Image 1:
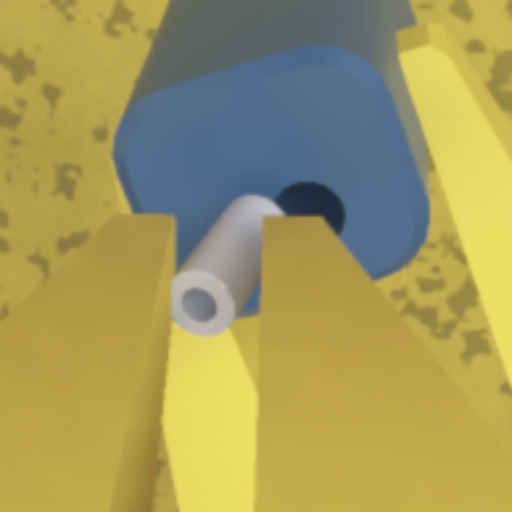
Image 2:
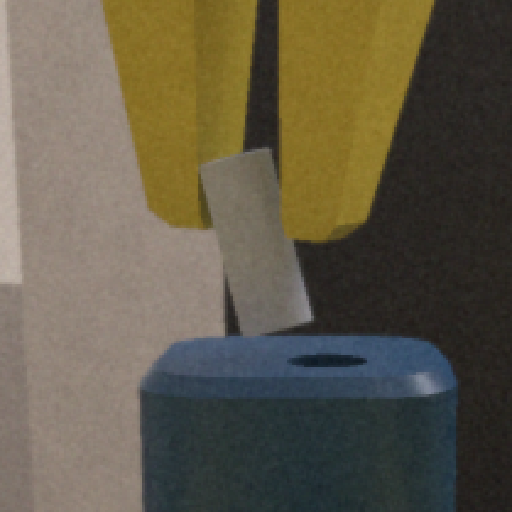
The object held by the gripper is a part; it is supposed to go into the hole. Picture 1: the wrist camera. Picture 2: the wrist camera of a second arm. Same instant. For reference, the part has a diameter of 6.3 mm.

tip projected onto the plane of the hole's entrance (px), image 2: x=277, y=357
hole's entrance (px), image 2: x=327, y=360
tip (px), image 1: x=256, y=226
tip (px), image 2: x=277, y=328
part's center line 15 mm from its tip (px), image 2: x=233, y=157
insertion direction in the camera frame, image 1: [0.03, -0.39, 0.92]
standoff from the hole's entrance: 2.6 mm
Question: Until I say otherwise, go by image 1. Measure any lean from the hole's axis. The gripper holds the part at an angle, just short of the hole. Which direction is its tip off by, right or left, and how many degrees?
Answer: Right, 13.9 degrees
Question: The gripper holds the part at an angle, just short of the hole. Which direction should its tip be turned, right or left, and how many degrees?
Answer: Left, 13.9 degrees
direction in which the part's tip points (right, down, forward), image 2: [0.24, 0.96, 0.16]
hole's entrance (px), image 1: x=307, y=215
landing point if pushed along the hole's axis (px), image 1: x=258, y=214
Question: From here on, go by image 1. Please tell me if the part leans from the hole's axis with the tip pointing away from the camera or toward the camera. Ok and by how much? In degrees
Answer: toward, 3.2°
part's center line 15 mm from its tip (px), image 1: x=199, y=304
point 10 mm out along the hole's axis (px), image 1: x=302, y=265
